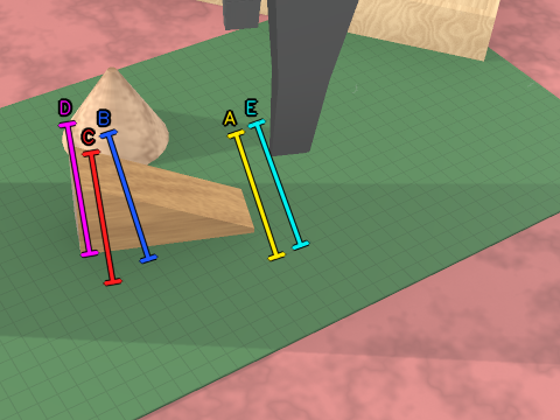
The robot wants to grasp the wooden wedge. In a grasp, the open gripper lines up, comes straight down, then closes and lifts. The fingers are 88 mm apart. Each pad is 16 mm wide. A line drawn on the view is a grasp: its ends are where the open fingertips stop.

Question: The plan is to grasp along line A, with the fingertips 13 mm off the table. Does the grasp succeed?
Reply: No.
